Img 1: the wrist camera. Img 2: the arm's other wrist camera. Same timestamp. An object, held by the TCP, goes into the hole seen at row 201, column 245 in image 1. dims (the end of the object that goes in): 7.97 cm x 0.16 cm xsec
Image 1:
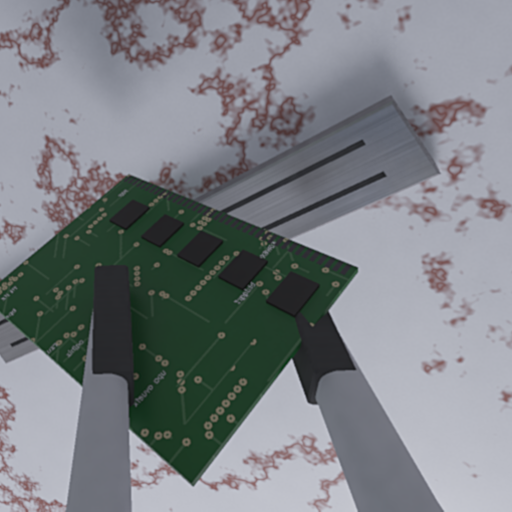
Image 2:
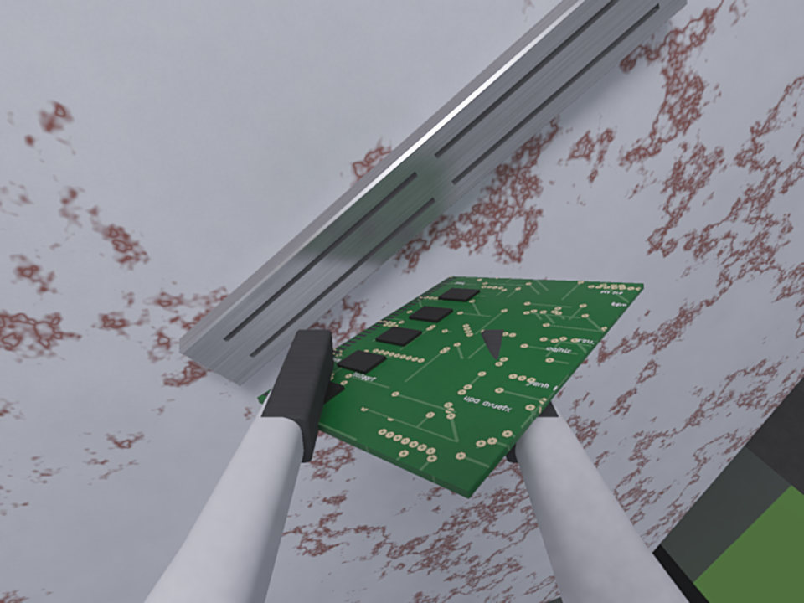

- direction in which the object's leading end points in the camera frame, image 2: [-0.71, -0.07, 0.70]
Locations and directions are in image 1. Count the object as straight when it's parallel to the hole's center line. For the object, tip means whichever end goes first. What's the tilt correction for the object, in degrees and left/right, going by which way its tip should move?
18° left
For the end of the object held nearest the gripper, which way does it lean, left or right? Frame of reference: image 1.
left
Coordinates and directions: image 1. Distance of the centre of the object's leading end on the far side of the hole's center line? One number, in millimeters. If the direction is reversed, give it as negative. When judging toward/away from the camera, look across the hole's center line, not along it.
-3.5
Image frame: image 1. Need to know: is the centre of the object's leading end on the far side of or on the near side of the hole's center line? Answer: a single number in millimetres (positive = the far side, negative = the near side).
-3.5
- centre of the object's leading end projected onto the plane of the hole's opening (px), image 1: (235, 186)
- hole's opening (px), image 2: (340, 280)
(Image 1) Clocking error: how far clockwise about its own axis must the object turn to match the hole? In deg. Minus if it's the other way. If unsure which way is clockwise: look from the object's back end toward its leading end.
-32
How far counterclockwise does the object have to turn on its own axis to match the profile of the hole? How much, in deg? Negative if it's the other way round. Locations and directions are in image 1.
+32
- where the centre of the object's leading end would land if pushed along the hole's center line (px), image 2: (351, 289)
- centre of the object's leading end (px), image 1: (223, 213)
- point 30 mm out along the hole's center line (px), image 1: (229, 242)
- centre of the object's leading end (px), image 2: (371, 327)
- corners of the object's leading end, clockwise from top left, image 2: (262, 393), (446, 277), (447, 282), (264, 398)
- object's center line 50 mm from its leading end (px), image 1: (103, 333)
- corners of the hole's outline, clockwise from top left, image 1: (152, 244), (357, 141), (361, 147), (155, 249)
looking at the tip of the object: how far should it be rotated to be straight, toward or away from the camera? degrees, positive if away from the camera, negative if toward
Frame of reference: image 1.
+30°
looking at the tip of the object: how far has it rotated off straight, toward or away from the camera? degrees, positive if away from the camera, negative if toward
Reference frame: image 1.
-30°
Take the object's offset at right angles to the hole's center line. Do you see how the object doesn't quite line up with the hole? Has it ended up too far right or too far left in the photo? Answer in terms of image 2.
It's ended up too far right.
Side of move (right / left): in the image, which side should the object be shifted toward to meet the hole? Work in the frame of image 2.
Left
